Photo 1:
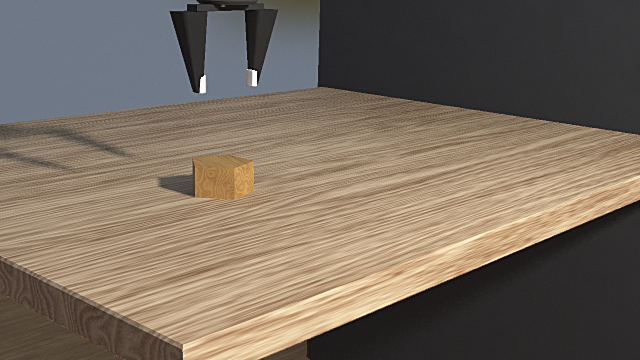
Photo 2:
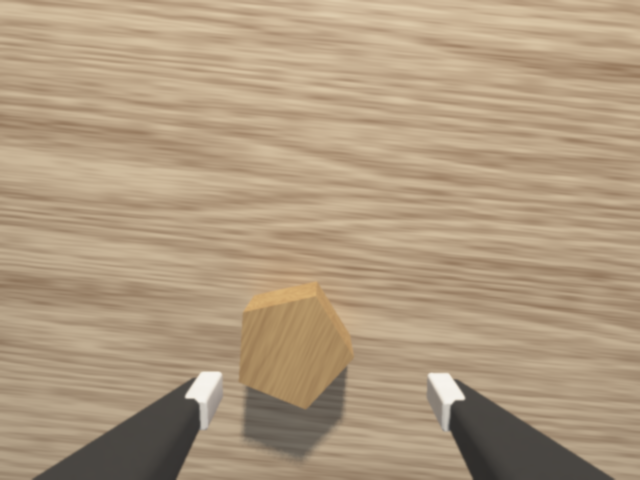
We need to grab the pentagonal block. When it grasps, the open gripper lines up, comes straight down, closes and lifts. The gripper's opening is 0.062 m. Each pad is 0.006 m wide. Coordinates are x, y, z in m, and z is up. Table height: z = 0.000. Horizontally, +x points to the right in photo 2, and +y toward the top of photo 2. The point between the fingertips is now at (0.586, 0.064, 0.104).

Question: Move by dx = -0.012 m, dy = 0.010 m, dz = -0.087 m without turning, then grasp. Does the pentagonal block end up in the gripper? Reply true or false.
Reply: false

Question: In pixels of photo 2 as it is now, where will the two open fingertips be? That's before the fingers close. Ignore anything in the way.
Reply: (244, 282) and (359, 282)

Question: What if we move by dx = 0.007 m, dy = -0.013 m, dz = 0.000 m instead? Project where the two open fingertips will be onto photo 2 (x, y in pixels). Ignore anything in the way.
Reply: (246, 424) and (447, 425)

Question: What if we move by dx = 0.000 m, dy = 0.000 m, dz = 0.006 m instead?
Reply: (217, 395) and (431, 396)

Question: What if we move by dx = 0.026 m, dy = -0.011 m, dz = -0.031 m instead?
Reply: (310, 369) and (469, 370)

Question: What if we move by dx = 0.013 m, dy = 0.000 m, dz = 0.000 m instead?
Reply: (265, 385) and (469, 386)

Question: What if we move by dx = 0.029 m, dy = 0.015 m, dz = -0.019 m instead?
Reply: (318, 315) and (495, 316)

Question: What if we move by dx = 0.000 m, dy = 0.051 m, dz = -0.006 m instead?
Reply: (222, 215) and (427, 215)
